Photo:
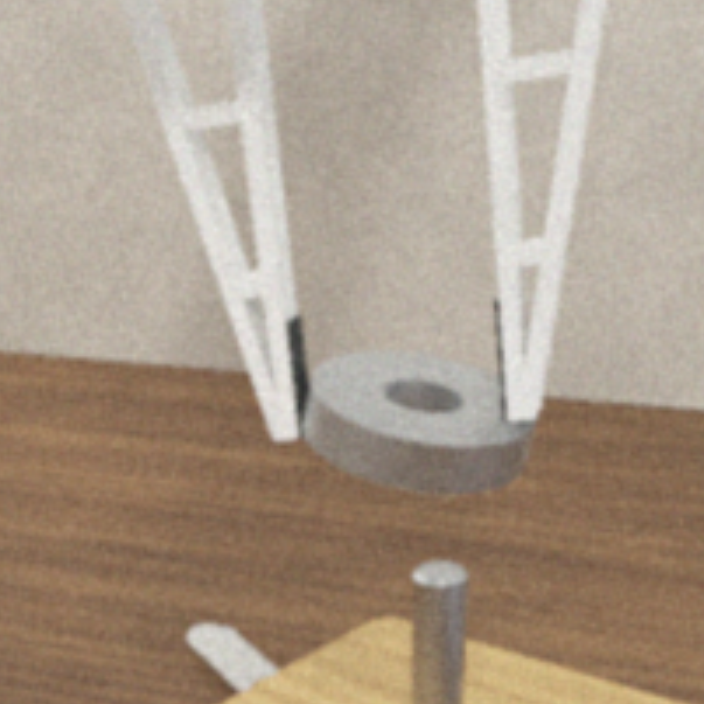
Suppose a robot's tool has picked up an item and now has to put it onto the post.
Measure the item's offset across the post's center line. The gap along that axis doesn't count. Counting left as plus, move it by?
-4.8 mm
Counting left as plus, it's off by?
4.8 mm
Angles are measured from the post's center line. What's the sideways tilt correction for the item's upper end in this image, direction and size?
Left, 11°
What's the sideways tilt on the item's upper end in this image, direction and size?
Right, 11°
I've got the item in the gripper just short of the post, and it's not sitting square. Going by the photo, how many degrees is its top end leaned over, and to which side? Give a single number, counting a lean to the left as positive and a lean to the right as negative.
-11°
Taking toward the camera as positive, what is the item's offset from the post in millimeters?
6.9 mm
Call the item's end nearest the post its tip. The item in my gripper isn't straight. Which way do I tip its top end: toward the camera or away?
Away from the camera.
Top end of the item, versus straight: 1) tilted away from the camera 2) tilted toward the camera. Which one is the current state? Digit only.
2
